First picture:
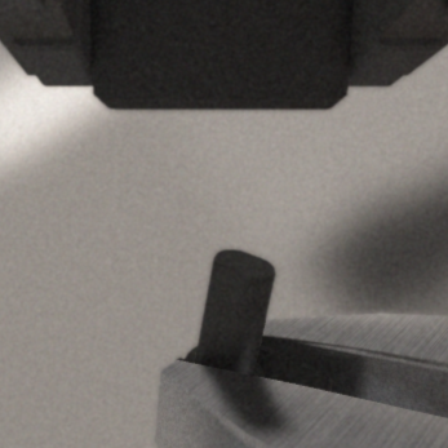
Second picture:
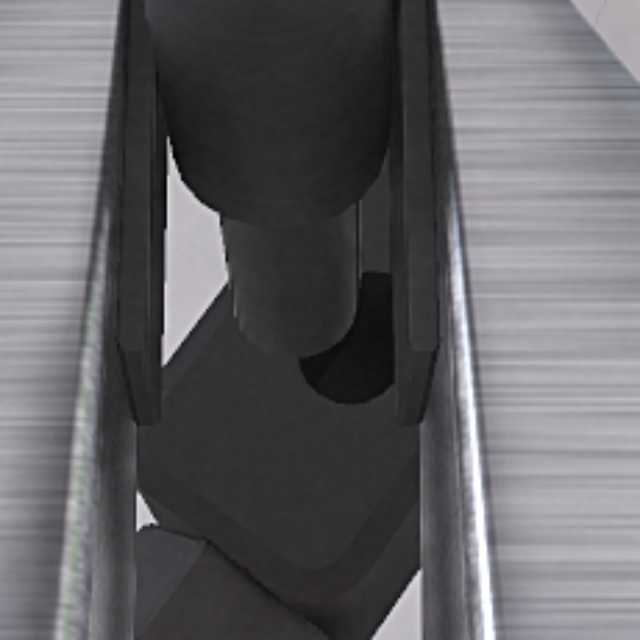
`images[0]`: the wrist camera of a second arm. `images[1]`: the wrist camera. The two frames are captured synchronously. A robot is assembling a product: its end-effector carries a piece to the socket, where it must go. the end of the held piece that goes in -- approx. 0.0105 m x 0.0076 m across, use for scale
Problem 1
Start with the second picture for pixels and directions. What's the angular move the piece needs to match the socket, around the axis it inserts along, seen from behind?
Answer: 29 degrees clockwise
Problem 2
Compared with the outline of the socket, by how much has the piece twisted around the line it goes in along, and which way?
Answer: Anticlockwise, 29°.
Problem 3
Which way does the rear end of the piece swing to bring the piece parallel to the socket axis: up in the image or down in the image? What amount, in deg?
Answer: down, 10 deg
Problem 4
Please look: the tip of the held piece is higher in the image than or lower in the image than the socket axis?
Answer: lower
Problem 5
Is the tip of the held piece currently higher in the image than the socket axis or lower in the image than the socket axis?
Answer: lower
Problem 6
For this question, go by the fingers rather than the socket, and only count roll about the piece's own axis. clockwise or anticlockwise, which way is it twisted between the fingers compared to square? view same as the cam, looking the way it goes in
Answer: clockwise
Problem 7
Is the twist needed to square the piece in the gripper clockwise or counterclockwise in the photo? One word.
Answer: counterclockwise
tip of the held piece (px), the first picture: [245, 262]
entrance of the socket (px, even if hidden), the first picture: [216, 100]
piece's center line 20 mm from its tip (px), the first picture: [224, 365]
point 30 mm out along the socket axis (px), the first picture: [213, 283]
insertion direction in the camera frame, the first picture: [0.00, -0.97, -0.25]
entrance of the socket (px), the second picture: [361, 335]
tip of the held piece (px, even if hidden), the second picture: [298, 283]
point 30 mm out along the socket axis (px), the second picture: [355, 208]
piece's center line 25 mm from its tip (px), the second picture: [278, 68]
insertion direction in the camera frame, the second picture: [0.05, 0.39, 0.92]
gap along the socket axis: 27 mm
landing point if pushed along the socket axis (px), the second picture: [313, 385]
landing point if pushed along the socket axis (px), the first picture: [249, 99]
